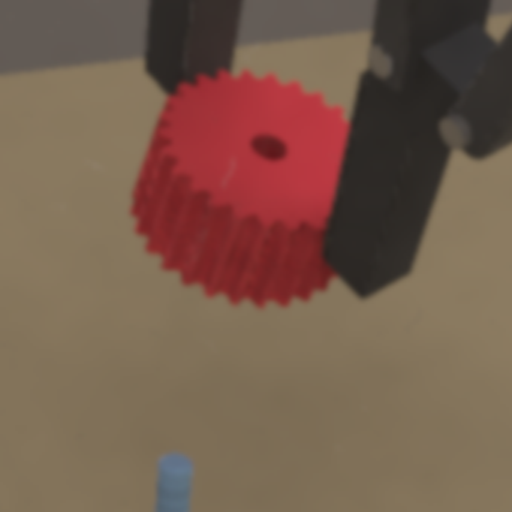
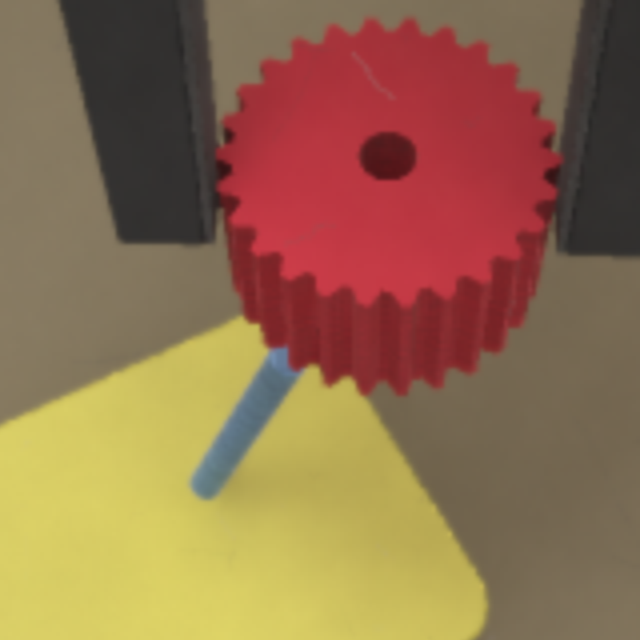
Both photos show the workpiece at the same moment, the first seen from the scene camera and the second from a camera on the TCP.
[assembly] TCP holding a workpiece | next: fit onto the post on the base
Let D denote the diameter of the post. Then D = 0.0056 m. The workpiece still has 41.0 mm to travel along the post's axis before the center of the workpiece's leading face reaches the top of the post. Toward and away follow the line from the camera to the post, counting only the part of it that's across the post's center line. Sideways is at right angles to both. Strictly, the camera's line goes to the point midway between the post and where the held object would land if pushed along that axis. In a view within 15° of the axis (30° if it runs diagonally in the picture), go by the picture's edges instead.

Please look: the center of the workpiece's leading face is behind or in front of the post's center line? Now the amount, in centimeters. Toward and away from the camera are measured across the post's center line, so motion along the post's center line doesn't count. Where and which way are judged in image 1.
Behind, 0.53 cm
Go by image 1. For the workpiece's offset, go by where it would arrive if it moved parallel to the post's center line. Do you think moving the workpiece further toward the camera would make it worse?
No
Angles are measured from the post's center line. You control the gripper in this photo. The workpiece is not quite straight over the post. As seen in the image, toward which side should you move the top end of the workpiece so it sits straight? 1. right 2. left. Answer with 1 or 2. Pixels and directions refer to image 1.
2
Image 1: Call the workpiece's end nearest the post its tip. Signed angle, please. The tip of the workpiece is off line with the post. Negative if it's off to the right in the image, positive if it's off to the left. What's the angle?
12°
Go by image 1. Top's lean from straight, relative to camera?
16° toward the camera.
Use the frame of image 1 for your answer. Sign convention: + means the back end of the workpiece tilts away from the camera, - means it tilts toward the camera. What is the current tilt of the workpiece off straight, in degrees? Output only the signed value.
-16
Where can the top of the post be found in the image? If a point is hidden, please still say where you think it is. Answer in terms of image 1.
[175, 461]
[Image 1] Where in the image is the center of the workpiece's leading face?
[237, 227]
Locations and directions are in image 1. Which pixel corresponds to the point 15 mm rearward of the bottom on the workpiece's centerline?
[264, 158]
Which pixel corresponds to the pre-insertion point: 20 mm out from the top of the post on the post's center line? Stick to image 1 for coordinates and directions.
[183, 355]
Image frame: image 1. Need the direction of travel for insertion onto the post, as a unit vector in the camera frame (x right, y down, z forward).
[-0.02, 0.87, 0.50]
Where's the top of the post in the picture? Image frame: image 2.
[289, 356]
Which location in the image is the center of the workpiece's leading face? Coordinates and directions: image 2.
[385, 259]
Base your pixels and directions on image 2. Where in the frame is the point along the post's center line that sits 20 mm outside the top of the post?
[335, 286]
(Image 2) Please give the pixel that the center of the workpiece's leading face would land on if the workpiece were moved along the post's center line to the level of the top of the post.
[279, 410]
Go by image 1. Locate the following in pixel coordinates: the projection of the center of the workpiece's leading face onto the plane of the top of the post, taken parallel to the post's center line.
[219, 447]
